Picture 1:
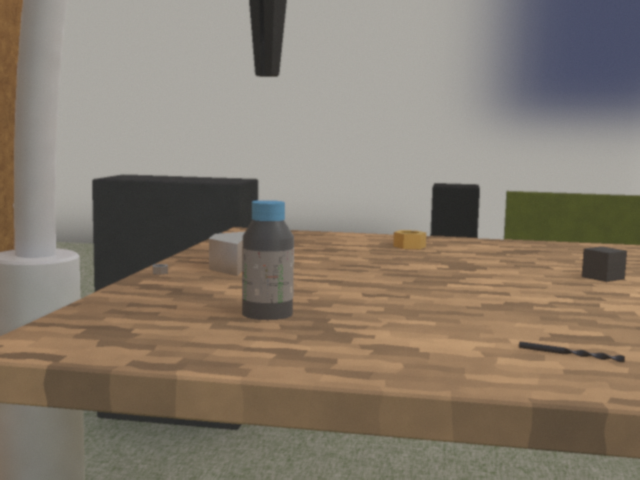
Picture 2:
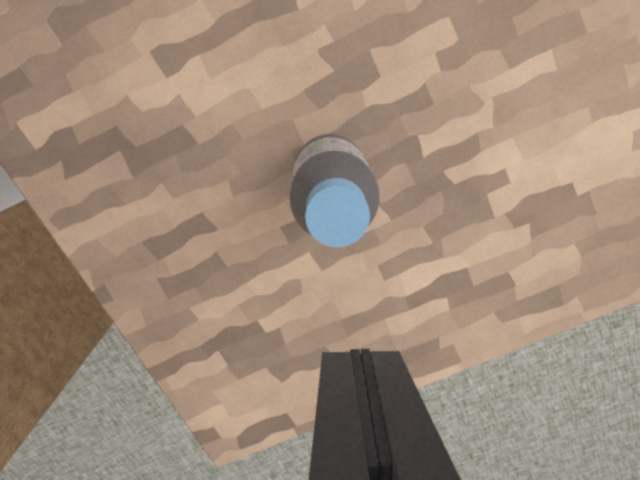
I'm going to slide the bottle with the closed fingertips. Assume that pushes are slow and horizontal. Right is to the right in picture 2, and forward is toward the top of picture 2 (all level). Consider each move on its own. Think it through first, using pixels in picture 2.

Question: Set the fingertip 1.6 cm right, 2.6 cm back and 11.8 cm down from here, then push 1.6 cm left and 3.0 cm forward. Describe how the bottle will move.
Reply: Center of mass: (332, 186)
Path: (369, 267) to (337, 208)
The push is 8.5 cm up, and the edge of the base is 2.2 cm past the center of mass.
Tipping takes table friction over about 0.3, and most tables have more.
Answer: It starts to tip over.

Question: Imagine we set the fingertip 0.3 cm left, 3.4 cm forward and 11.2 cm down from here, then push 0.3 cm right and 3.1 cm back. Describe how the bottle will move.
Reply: Center of mass: (332, 186)
Path: (330, 145) to (337, 214)
The push is 9.1 cm up, and the edge of the base is 2.2 cm past the center of mass.
Tipping takes table friction over about 0.2, and most tables have more.
Answer: It starts to tip over.
